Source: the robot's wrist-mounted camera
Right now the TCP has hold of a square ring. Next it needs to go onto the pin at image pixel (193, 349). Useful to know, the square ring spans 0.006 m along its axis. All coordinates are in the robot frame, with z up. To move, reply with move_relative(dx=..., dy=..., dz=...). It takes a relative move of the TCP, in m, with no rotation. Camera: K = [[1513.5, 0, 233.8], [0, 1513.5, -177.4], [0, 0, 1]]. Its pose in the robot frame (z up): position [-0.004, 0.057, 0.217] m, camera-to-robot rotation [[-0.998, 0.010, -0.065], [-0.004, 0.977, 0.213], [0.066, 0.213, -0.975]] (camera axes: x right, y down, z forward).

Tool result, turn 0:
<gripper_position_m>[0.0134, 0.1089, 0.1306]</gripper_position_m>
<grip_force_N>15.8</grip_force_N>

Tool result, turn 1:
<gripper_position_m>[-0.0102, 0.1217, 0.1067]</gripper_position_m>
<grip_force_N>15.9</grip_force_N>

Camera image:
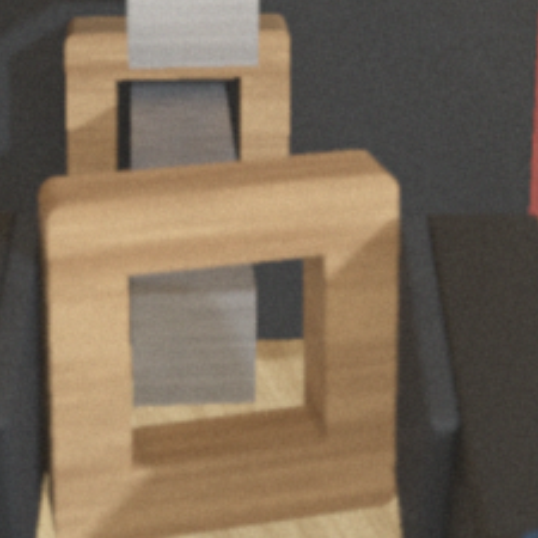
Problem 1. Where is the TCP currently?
[-0.0102, 0.1217, 0.1067]

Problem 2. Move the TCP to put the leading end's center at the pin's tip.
move_relative(dx=0.0008, dy=0.0120, dz=-0.0162)

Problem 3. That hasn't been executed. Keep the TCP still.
move_relative(dx=0.0000, dy=0.0000, dz=0.0000)

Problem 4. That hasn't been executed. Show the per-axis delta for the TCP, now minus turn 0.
[-0.0236, 0.0128, -0.0239]
